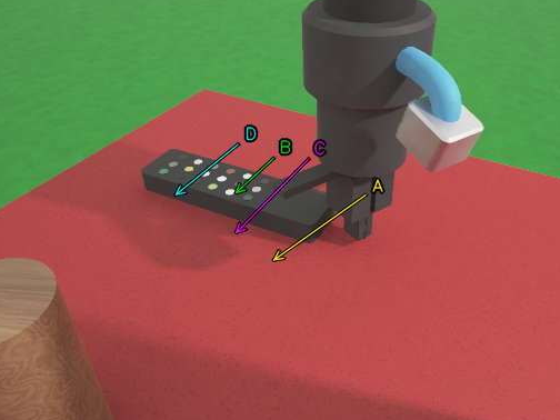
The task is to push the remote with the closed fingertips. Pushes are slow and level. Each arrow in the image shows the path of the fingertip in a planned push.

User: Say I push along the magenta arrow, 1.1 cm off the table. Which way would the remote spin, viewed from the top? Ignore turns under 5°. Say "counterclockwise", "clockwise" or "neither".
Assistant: clockwise
